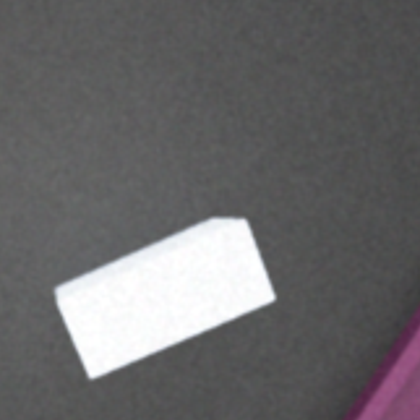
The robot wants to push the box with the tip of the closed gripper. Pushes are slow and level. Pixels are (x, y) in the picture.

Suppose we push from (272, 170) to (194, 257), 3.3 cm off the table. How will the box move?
It slides along with almost no turn.
